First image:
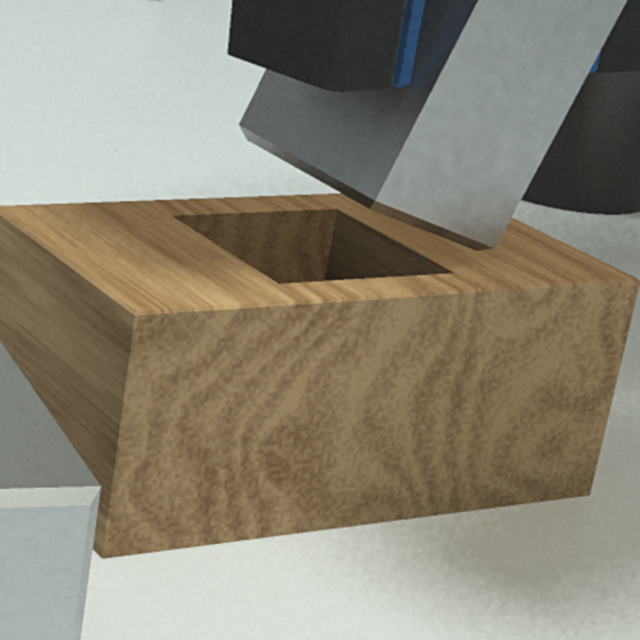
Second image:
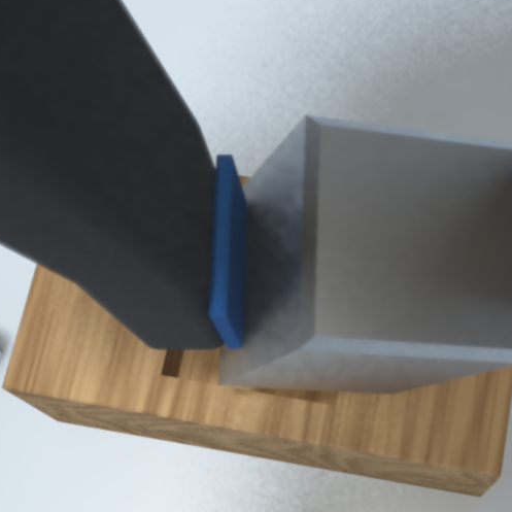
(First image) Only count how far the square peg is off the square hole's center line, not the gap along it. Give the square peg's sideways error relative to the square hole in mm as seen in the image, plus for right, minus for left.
+5 mm

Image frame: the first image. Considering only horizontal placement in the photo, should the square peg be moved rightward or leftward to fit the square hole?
It should be moved leftward.

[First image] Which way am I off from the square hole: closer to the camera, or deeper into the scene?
Deeper into the scene.

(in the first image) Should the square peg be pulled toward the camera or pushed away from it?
pulled

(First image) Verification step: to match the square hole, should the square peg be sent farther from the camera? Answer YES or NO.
NO

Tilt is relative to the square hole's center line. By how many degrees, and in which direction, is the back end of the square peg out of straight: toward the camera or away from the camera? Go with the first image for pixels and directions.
11°, away from the camera

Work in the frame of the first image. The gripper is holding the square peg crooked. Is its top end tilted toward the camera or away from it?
away

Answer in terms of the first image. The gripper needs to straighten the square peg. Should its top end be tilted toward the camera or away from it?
toward

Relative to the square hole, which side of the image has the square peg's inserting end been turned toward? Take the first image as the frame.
Left

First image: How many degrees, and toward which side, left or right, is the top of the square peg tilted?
17 degrees, right

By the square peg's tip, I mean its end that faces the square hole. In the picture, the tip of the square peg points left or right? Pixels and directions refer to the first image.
left
